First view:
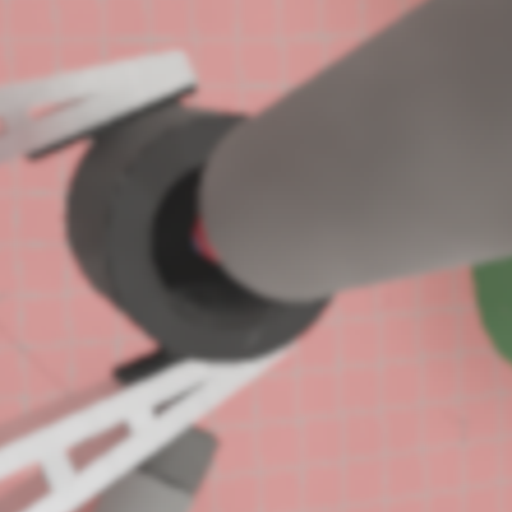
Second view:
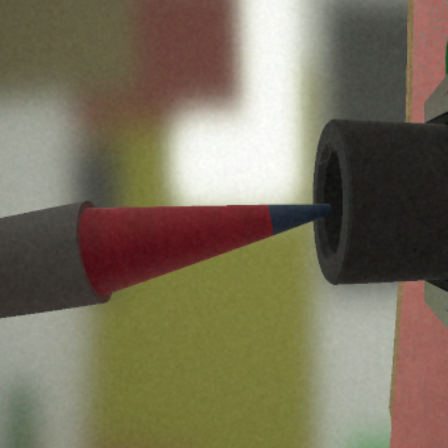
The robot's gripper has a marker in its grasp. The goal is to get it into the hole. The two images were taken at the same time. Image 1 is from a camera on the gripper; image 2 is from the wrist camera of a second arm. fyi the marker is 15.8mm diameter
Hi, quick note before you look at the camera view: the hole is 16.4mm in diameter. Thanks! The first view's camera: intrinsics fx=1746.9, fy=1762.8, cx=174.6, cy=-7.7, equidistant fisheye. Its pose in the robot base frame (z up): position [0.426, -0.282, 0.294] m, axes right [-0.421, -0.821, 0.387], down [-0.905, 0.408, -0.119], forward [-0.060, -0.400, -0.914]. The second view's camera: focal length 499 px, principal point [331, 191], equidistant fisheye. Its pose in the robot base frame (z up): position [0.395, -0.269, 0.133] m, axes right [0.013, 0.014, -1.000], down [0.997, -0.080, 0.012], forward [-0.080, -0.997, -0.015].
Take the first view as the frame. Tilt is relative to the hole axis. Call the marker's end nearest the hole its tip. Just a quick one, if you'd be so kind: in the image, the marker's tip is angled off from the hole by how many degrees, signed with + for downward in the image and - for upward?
+11°
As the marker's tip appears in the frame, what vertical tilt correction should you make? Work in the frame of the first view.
Tip tilted up
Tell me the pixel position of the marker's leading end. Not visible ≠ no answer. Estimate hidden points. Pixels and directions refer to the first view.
[200, 242]
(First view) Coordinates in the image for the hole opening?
[230, 240]
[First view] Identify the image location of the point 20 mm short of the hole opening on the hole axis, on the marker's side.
[281, 264]
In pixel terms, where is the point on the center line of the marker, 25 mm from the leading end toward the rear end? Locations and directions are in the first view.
[261, 217]
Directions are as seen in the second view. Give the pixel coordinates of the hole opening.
[327, 201]
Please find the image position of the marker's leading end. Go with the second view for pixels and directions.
[330, 208]
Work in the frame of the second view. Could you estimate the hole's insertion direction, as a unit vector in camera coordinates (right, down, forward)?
[0.97, 0.01, 0.23]
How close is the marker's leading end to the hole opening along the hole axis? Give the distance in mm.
0.3 mm
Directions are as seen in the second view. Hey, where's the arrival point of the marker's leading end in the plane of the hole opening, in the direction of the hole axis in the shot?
[332, 208]
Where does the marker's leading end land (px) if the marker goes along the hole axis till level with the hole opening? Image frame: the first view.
[200, 242]
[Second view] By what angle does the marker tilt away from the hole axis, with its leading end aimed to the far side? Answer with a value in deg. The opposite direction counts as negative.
-4
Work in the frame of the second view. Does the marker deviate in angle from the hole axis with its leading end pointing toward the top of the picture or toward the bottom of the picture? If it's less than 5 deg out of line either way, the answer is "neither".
up
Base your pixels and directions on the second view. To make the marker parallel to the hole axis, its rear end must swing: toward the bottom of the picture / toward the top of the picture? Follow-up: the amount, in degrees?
10 deg up
